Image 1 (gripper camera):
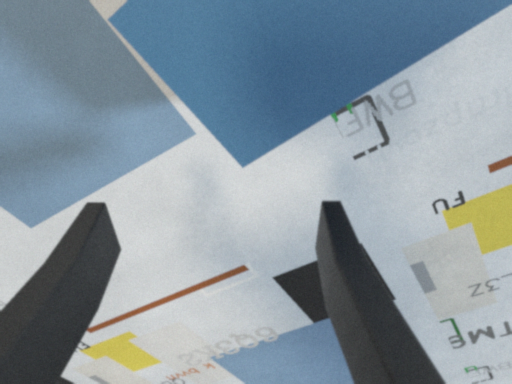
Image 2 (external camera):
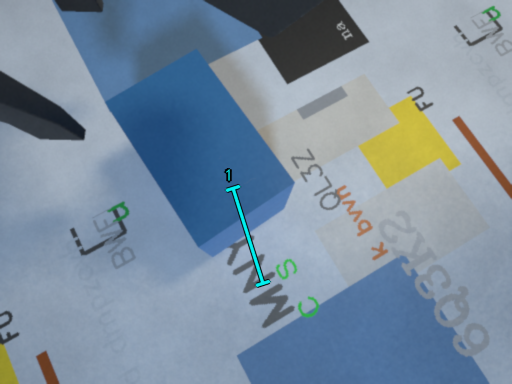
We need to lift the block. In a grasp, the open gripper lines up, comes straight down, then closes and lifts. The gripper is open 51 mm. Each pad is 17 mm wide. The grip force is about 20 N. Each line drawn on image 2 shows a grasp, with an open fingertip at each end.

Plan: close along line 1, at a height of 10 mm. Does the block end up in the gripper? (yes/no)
no
